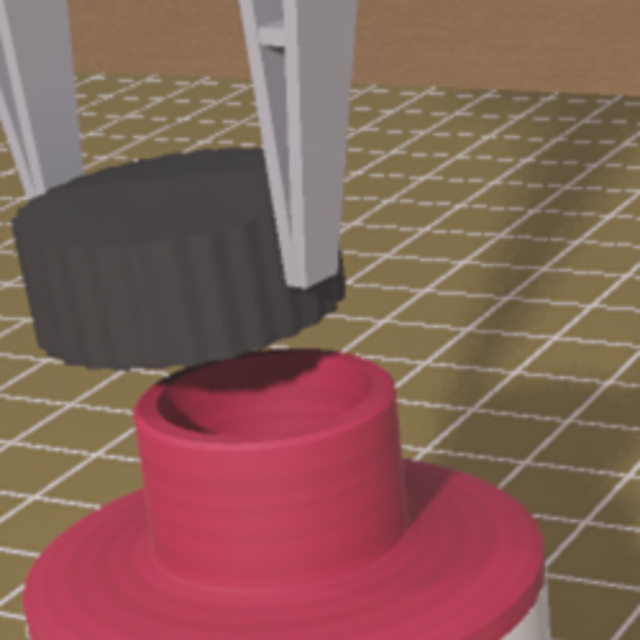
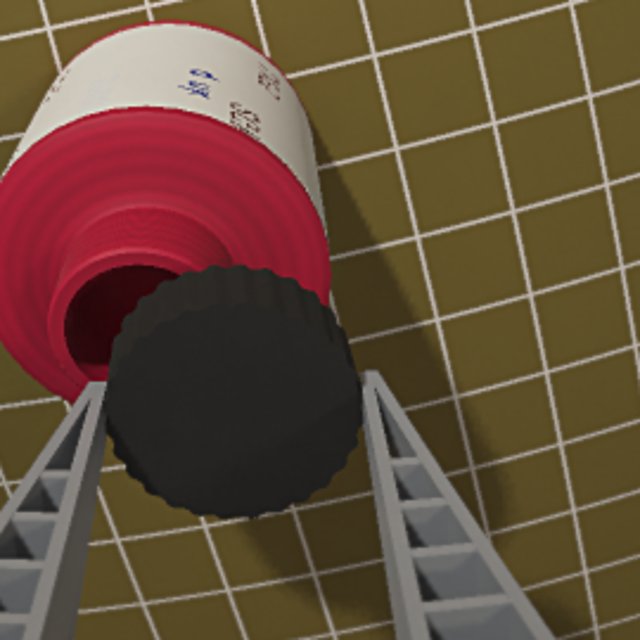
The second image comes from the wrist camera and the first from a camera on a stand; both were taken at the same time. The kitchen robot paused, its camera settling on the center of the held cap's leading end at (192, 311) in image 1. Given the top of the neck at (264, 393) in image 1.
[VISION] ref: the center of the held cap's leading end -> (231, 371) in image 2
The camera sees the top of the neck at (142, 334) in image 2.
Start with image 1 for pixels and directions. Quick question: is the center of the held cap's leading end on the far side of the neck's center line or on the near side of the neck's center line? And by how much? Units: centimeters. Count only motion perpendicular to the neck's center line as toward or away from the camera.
1.2 cm to the far side
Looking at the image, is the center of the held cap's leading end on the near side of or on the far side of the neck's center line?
Far side
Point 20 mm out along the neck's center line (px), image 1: (244, 221)
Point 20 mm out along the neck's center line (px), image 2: (131, 398)
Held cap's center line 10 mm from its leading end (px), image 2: (233, 403)
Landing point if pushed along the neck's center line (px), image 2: (231, 352)
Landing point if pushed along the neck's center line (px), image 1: (198, 362)
